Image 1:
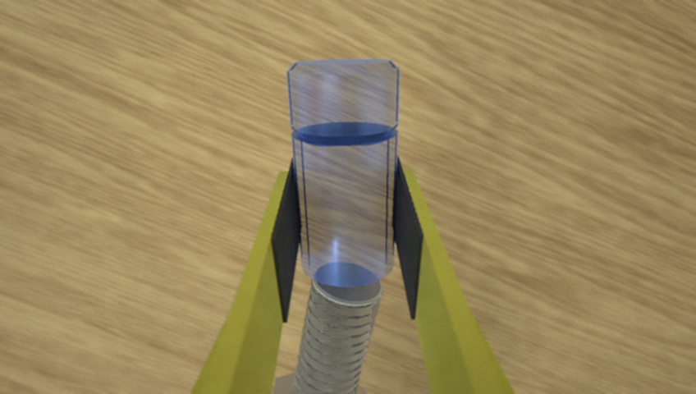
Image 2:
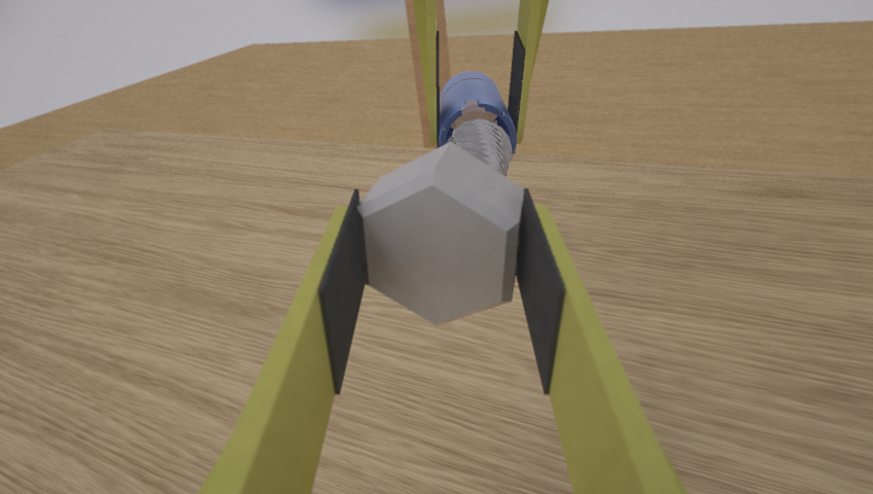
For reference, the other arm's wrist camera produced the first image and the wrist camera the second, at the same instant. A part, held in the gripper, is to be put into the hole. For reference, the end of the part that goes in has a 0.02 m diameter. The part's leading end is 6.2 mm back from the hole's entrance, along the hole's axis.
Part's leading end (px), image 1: (348, 280)
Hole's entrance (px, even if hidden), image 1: (347, 260)
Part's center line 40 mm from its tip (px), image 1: (324, 388)
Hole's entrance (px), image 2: (478, 143)
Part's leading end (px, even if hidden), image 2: (479, 149)
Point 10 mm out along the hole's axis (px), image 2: (480, 154)
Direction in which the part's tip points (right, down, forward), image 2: [0.21, -0.50, 0.84]
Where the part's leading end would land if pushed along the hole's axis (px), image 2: (478, 143)
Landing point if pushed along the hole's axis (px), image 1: (347, 260)
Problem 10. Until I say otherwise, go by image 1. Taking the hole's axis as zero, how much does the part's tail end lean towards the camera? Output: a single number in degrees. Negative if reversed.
1
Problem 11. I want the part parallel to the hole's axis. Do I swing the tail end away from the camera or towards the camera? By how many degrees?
Away, 1°
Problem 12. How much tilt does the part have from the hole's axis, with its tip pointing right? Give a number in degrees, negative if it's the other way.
12
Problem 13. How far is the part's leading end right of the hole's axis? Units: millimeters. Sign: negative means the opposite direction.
0.0
